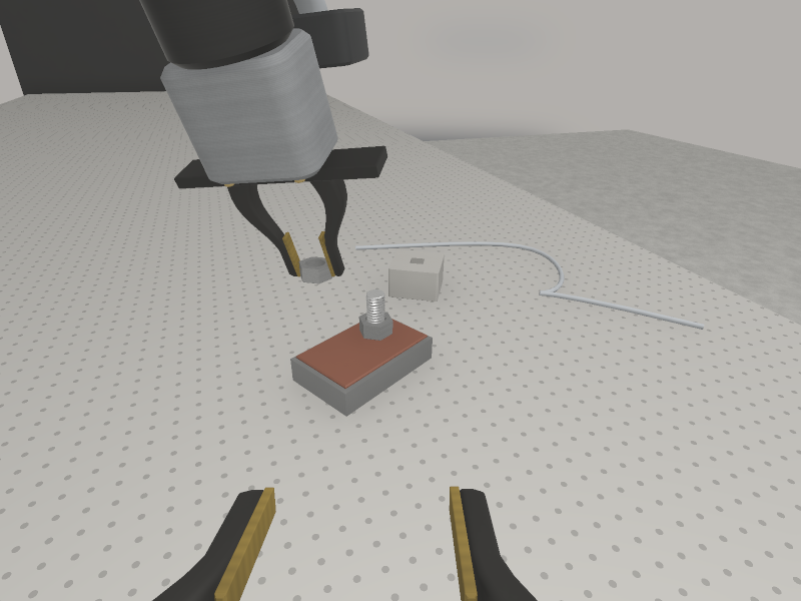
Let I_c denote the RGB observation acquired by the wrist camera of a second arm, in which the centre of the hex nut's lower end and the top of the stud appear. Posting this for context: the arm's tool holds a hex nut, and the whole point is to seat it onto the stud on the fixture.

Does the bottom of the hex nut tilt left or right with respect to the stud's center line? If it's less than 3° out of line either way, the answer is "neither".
neither
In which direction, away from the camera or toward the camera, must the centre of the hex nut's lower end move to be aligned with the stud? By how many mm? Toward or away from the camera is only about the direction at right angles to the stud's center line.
20.1 mm toward
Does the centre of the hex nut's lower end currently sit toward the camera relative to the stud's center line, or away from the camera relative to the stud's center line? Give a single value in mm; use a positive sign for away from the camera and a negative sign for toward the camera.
+20.1
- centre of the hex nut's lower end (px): [316, 277]
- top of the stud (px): [375, 293]
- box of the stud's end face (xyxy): [366, 289, 384, 297]
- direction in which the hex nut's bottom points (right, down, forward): [-0.02, 0.89, 0.46]
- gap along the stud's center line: 1.1 mm
